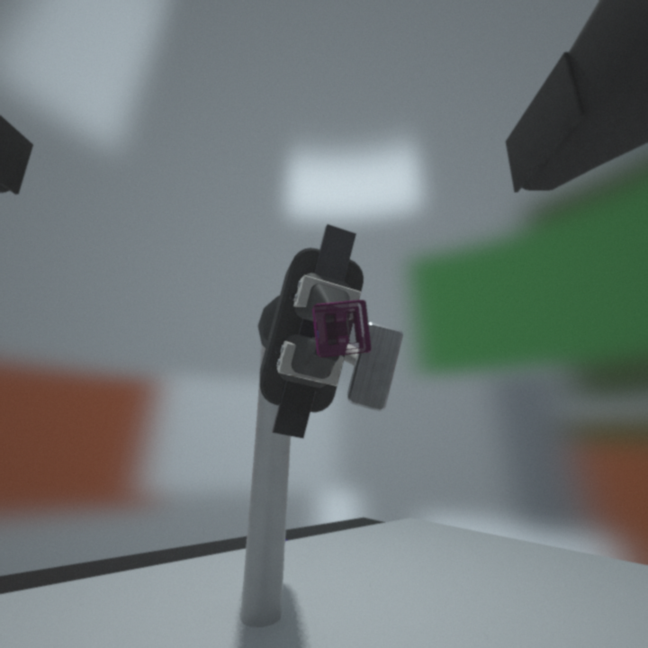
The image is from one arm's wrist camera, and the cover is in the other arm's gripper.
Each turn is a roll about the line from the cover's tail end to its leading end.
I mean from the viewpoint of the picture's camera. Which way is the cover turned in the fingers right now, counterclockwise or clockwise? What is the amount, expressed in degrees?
21° counterclockwise
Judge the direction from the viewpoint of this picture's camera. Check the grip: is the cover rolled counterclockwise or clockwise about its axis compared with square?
counterclockwise
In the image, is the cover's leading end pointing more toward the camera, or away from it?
toward
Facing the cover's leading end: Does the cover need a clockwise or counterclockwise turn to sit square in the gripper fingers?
clockwise
